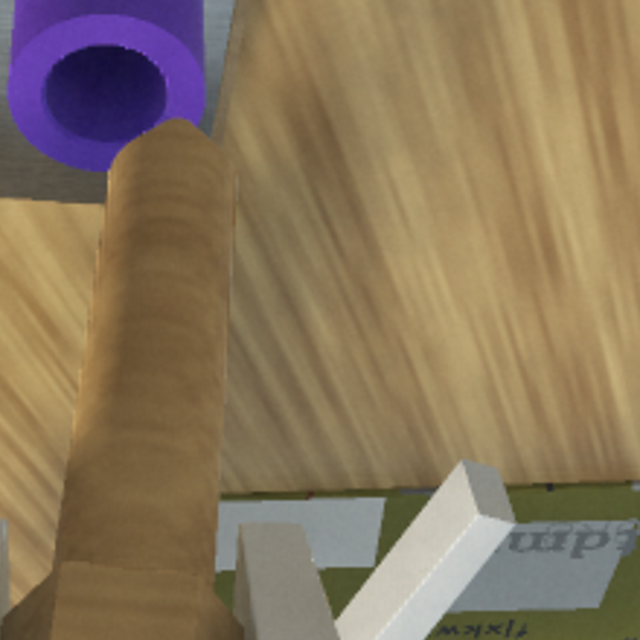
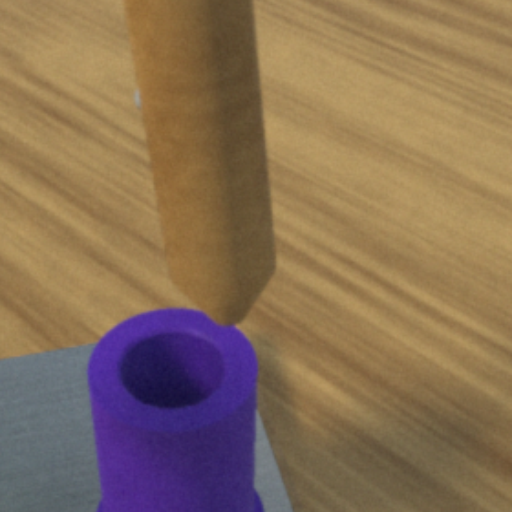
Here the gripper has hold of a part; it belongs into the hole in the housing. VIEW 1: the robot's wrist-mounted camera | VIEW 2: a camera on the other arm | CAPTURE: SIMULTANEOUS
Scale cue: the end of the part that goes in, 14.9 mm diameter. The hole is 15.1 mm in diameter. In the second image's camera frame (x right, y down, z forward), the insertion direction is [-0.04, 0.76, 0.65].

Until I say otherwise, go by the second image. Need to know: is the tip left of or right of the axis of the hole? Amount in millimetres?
right, 8 mm
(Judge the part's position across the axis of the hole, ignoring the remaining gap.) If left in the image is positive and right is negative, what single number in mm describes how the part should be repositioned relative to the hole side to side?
+8 mm
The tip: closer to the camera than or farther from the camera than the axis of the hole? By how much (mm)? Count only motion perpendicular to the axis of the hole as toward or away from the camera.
farther, 3 mm
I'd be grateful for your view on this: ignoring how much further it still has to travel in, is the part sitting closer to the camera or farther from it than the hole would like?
farther
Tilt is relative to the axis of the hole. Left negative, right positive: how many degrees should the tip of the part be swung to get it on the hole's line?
-6°
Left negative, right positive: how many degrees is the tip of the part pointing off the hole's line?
6°
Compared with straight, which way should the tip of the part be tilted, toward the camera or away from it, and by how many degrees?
Away from the camera, 4°
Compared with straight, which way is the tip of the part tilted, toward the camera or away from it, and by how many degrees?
Toward the camera, 4°
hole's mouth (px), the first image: (106, 98)
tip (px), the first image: (177, 134)
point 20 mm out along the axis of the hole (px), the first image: (103, 217)
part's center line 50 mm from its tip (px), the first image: (144, 458)
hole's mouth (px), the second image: (172, 366)
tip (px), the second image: (229, 315)
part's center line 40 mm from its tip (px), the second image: (196, 62)
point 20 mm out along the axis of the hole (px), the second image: (168, 261)
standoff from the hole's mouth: 7 mm
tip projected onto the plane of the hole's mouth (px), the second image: (228, 349)
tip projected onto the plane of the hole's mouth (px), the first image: (177, 94)
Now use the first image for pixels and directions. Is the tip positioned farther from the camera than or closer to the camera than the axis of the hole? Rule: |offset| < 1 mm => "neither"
neither
